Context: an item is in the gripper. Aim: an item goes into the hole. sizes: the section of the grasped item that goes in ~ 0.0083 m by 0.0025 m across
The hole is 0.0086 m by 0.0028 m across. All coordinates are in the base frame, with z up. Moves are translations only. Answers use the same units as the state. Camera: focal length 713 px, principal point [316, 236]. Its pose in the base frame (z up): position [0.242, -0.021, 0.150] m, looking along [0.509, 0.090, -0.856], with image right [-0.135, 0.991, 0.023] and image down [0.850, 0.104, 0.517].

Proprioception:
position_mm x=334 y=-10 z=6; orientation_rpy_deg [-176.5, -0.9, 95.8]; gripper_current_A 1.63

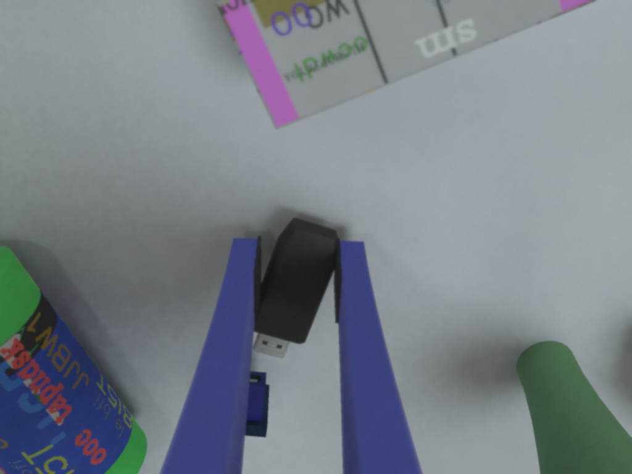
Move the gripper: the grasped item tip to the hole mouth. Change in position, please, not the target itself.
x=10 y=-5 z=-2
